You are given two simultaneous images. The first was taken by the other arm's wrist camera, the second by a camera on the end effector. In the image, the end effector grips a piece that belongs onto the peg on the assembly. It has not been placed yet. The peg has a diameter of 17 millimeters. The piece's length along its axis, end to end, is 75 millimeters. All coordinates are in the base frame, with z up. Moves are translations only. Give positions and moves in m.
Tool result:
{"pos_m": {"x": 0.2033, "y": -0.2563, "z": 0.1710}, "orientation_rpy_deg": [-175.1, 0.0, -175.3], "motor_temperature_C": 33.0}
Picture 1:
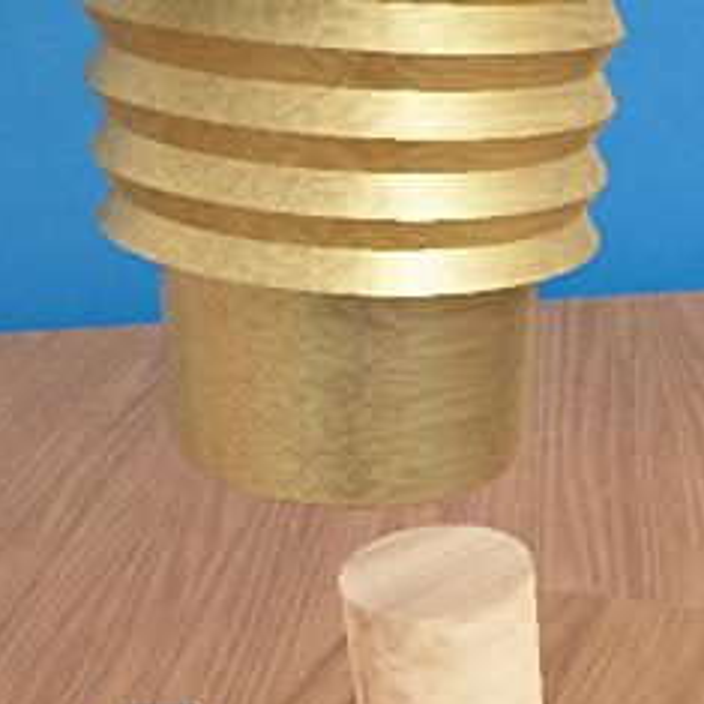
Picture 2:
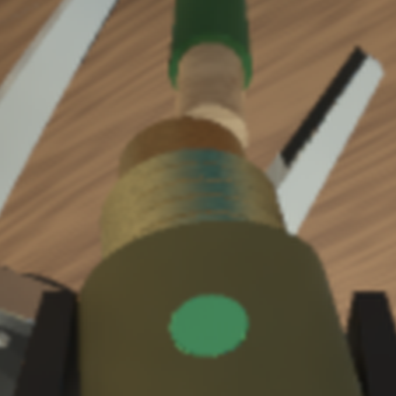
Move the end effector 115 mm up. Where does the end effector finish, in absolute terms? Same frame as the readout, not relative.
{"x": 0.2033, "y": -0.2563, "z": 0.2860}

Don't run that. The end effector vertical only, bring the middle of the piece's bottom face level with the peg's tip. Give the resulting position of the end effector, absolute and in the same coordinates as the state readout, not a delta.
{"x": 0.2033, "y": -0.2563, "z": 0.1571}
